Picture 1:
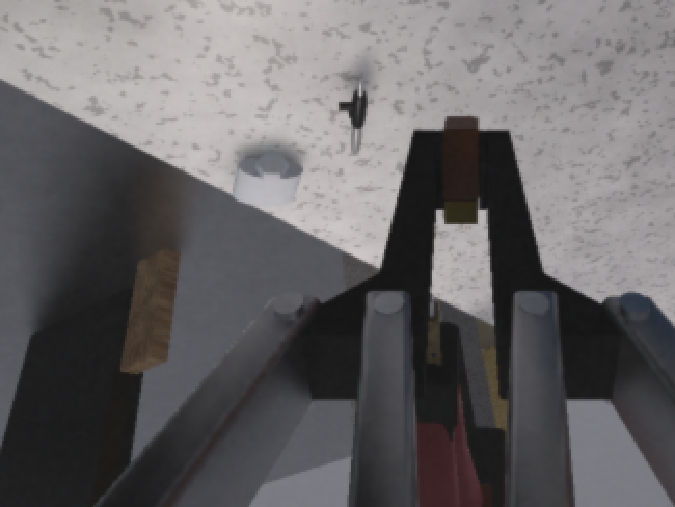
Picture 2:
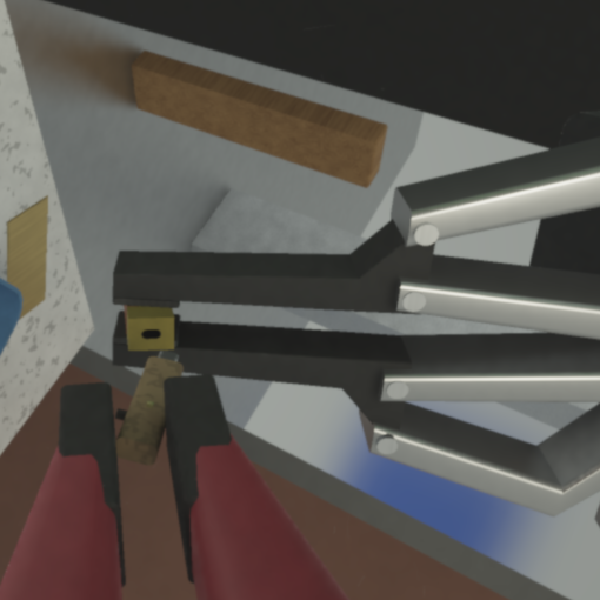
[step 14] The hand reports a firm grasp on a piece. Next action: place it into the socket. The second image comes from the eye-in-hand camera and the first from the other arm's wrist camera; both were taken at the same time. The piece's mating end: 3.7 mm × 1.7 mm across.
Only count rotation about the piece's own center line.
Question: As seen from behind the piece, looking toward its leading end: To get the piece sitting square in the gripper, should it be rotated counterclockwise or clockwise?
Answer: Counterclockwise
